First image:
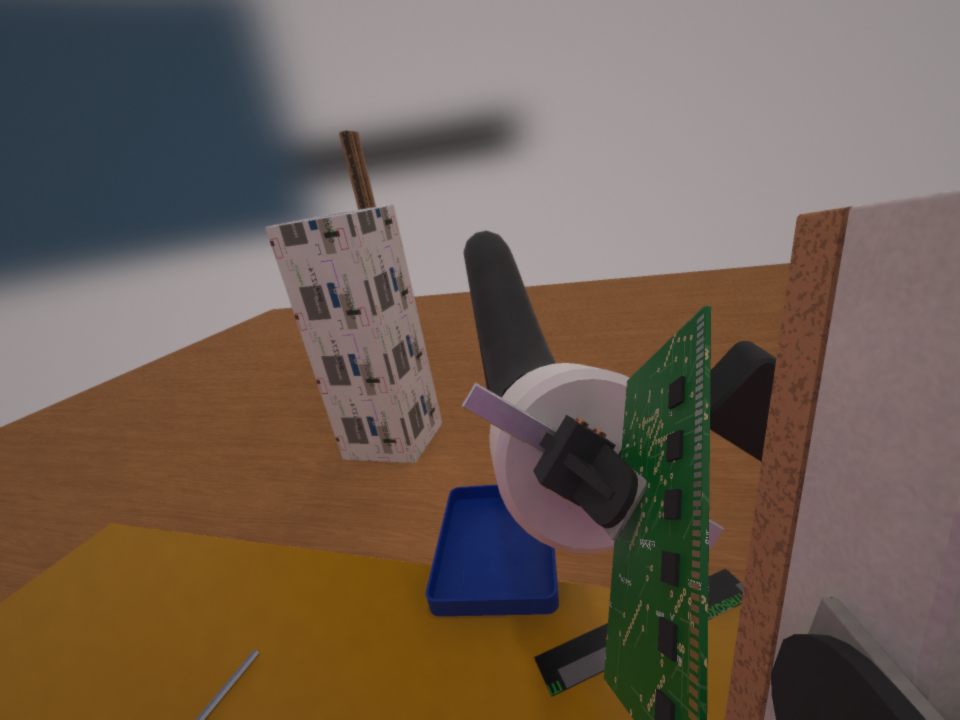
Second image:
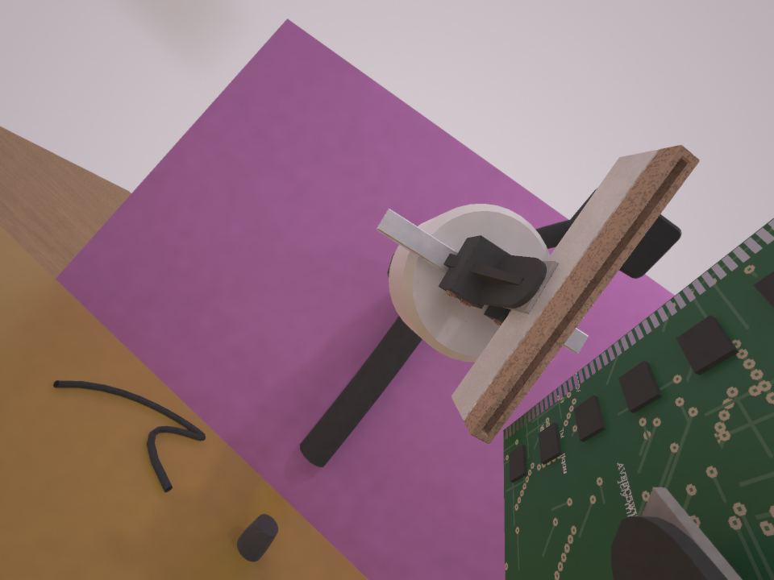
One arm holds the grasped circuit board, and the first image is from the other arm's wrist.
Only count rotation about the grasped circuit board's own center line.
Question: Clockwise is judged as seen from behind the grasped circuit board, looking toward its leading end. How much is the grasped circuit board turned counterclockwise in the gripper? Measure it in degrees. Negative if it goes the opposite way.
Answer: -17
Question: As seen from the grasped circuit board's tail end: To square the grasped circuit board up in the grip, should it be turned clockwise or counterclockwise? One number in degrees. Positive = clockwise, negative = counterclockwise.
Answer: -17
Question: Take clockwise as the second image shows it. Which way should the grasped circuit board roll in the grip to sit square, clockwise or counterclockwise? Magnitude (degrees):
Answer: 17 degrees counterclockwise
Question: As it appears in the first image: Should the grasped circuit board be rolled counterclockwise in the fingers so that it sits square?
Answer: no
